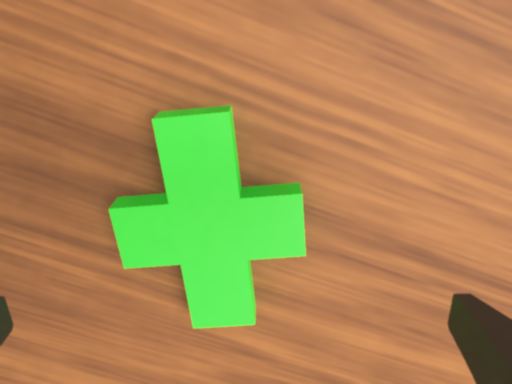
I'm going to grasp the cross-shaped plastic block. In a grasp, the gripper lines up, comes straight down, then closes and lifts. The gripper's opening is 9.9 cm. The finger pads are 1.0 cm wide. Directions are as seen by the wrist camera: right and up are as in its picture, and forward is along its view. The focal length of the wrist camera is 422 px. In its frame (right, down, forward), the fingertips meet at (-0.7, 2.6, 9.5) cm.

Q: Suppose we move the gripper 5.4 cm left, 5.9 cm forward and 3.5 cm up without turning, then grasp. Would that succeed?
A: No.

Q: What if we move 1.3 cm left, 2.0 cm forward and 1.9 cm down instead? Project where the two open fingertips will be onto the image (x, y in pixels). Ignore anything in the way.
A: (5, 359) and (366, 359)

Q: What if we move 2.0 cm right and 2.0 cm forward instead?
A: (123, 290) and (490, 288)
